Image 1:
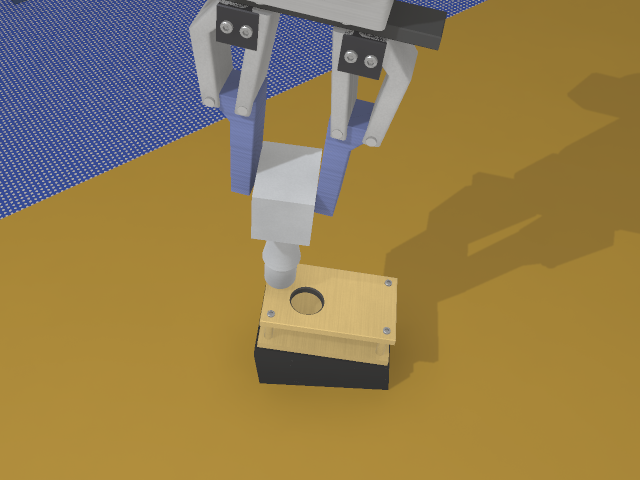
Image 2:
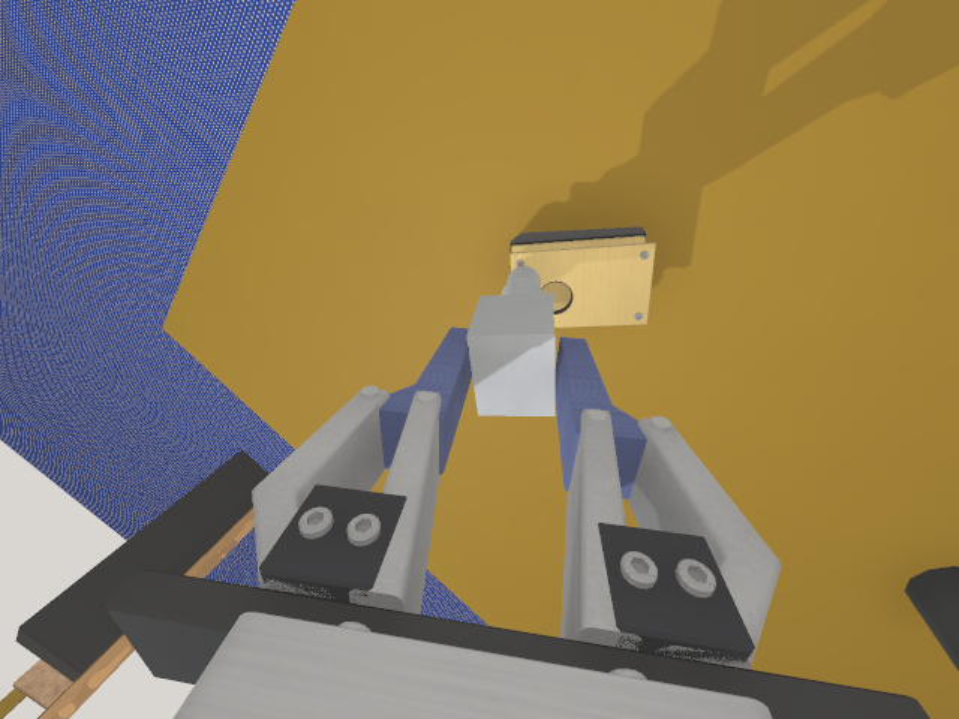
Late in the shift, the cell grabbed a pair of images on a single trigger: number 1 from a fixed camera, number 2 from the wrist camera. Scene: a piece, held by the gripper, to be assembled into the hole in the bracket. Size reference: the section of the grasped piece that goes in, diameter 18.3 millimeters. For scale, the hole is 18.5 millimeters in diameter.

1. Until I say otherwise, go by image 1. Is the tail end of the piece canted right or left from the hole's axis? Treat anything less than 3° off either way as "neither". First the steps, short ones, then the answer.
Tip at [279, 276]
50 mm back along its center line: [284, 225]
If it were straight, that would be at [287, 217]
The difference has a component of 2.3 px left
At about 1.89 px/mm, that's 2.3 / 1.89 = 1.2 mm
Its tail end leans asin(1.2 / 50) = 1° that way, so its tip points right
So: neither
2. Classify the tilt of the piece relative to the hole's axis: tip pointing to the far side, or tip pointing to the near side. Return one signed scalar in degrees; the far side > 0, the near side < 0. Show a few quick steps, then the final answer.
If it were straight, the piece would be seen about 39° from end-on
It's seen about 33° from end-on
Its tail end leans 39 - 33 = 6° to the near side, so its tip points to the far side
So: 6
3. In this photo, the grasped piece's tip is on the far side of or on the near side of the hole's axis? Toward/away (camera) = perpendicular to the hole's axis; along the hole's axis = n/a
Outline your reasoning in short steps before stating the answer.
Image 1: tip at [279, 276], hole at [307, 300]
Image 2: tip at [523, 281], hole at [555, 298]
Let g be the gap along the axis, d the offset away from image 1's camera, and s the offset to the right in image 1
s ≈ -17.6 mm
In image 1 it looks 11.0 mm out along the axis: 0.61 g + 0.79 d + 0.03 s = 11.0
In image 2 it looks -12.7 mm out along the axis: 0.31 g - 0.94 d + 0.15 s = -12.7
Solving: g = 3.5 mm, d = 11.9 mm
So: Far side
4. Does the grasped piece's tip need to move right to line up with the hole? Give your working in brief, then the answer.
Tip at [279, 276], hole at [307, 300]
Gap along the axis ≈ 3.5 mm
Pushed straight in, it lands at [279, 280]
Its miss has a component of 30.5 px left
Scale that way ≈ 1.73 px/mm
Offset = 30.5 / 1.73 = 17.6 mm
So: Yes
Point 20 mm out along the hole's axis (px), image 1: [311, 278]
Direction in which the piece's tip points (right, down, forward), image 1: [-0.09, 0.58, 0.81]
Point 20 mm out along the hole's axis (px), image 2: [557, 309]
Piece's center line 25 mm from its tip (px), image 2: [521, 299]
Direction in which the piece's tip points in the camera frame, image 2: [0.14, -0.54, 0.83]
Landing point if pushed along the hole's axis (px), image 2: [523, 279]
